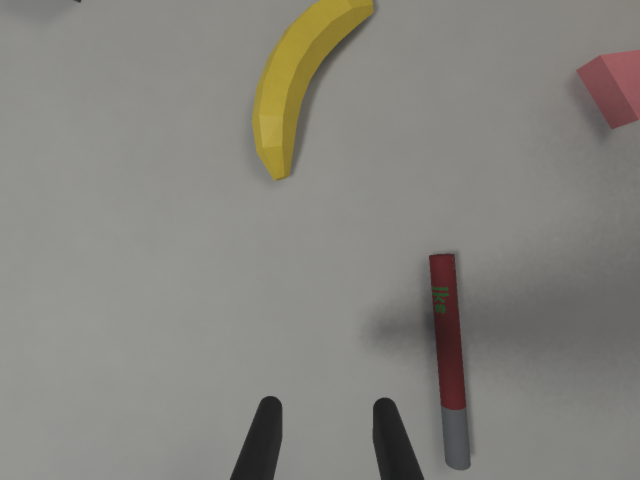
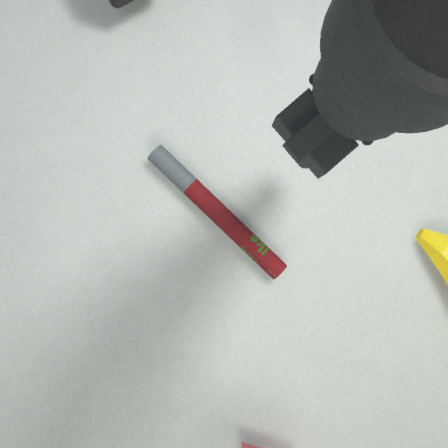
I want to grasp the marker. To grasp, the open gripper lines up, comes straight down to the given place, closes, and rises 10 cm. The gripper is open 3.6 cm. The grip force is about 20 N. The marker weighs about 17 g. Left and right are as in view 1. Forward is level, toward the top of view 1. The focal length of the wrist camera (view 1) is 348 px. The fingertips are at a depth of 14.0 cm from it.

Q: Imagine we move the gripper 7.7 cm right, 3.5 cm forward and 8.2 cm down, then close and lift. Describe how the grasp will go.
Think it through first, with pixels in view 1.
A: Open fingertips: (421, 295) and (479, 295)
Their height above the table: 2.0 cm
Way in: clear.
Between the pads: nothing. They close 0.4 cm short of it.
Answer: The fingers miss it, and close on air.
